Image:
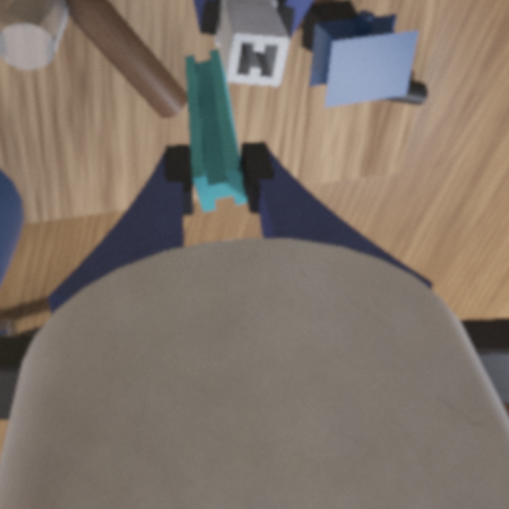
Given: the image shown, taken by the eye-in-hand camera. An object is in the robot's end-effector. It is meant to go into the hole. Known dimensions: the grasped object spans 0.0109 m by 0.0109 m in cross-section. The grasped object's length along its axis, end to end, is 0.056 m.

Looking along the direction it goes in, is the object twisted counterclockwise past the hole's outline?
Yes.
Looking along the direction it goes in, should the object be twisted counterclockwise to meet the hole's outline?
No.
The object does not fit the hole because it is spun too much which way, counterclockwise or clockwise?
counterclockwise
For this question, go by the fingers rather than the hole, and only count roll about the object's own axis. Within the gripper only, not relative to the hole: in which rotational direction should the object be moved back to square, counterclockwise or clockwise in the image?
Clockwise
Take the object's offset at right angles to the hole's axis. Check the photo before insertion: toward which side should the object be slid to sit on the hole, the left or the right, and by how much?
The right, 16.7 mm
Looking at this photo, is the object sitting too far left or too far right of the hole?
It's sitting too far left.
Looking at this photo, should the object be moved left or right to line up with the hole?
It should be moved right.
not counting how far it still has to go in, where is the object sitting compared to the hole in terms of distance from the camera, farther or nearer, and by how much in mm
nearer, 5.8 mm
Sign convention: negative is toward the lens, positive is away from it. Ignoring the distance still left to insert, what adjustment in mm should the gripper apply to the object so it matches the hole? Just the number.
5.8
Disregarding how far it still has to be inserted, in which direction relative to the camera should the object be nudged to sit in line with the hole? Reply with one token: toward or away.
away
